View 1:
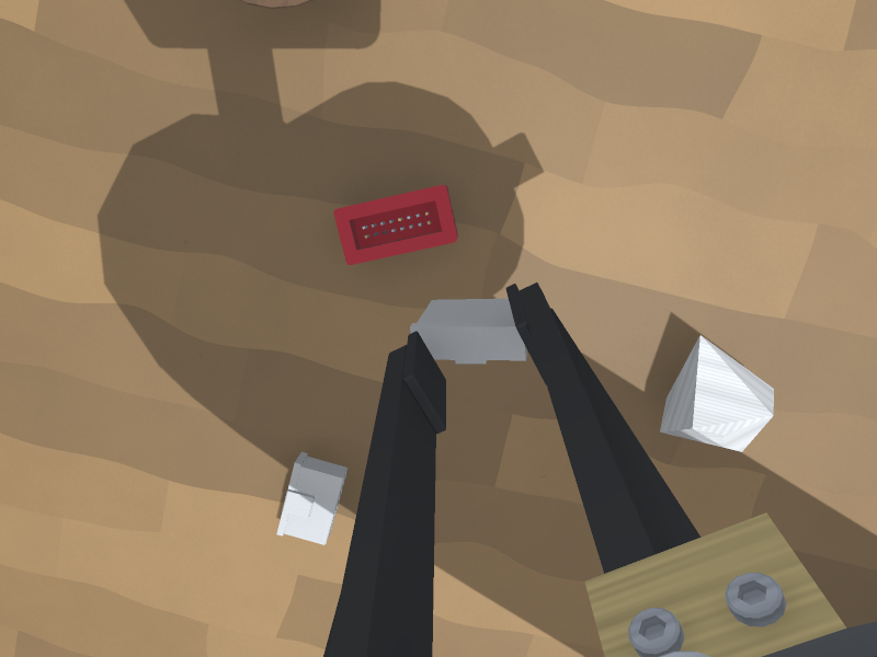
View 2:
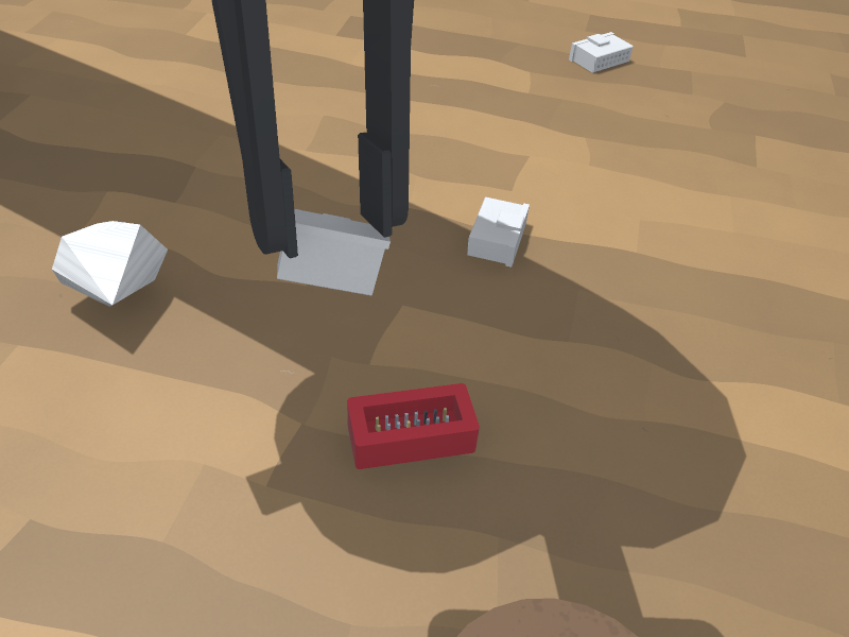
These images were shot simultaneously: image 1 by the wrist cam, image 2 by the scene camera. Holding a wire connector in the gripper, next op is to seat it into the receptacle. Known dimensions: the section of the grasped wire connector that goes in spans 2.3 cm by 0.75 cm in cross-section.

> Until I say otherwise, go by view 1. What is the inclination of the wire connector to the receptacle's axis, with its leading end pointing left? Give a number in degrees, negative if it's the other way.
-12
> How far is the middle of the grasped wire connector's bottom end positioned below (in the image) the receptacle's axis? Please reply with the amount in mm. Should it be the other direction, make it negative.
18.5
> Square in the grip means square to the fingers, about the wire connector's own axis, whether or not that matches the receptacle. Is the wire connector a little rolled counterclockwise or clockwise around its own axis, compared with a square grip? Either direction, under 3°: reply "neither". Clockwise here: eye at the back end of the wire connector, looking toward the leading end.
Clockwise
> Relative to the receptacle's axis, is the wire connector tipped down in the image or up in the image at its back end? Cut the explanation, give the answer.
Down
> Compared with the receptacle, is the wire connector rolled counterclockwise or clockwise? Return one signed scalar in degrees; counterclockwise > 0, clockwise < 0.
-7
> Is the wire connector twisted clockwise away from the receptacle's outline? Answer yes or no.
Yes
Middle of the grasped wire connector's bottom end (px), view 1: (481, 313)
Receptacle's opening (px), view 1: (395, 225)
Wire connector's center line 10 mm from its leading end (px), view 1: (472, 332)
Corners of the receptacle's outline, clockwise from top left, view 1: (349, 220), (435, 200), (442, 231), (356, 250)
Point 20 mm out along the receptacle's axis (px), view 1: (385, 230)
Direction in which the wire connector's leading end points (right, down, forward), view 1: [0.26, -0.45, 0.86]
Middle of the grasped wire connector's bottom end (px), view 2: (324, 280)
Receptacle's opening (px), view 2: (412, 413)
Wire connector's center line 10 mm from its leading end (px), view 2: (333, 244)
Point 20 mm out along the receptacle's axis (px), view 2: (416, 358)
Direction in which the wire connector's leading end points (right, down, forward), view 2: [-0.27, 0.84, 0.46]
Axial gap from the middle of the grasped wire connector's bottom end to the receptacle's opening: 26.5 mm
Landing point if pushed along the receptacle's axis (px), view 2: (327, 355)
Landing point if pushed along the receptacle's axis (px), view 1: (480, 294)
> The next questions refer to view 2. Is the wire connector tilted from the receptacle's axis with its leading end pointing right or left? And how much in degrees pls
Left, 13°
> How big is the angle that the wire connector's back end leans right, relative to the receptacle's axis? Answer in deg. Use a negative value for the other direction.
13
